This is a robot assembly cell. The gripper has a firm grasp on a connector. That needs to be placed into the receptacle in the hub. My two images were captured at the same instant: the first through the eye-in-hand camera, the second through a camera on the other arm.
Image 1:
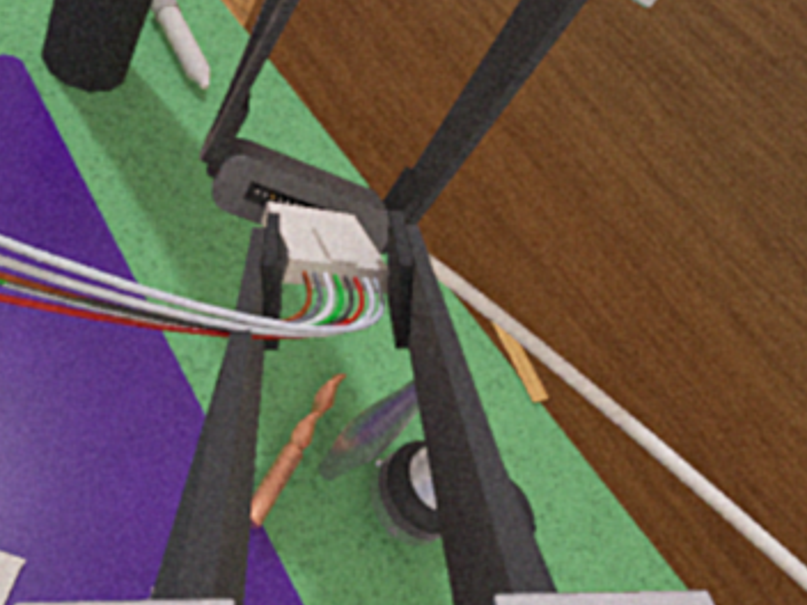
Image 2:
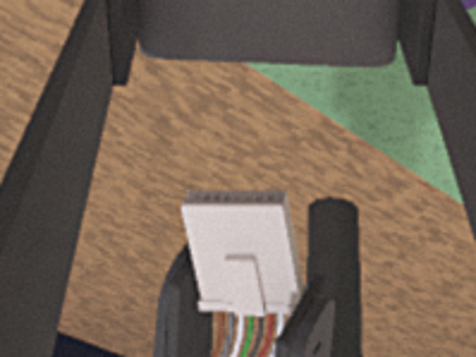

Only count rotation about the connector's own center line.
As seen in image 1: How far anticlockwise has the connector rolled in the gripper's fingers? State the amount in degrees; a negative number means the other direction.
-16.7
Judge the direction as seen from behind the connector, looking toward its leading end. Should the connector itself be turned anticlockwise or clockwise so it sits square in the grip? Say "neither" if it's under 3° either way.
anticlockwise
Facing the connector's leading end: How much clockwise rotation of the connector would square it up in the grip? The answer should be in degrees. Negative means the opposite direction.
16.7
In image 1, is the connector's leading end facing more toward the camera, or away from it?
away
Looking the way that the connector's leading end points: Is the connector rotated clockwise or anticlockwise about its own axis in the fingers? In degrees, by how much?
clockwise, 16.7°
